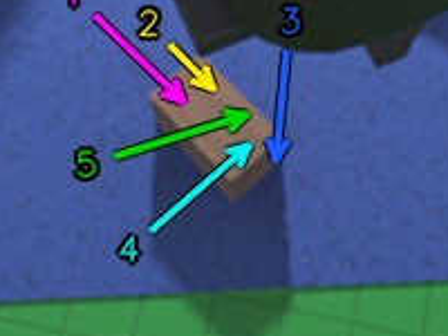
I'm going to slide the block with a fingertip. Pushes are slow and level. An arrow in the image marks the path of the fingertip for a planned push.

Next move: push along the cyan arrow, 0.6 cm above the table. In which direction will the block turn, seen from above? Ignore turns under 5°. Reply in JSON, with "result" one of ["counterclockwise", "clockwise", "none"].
{"result": "counterclockwise"}
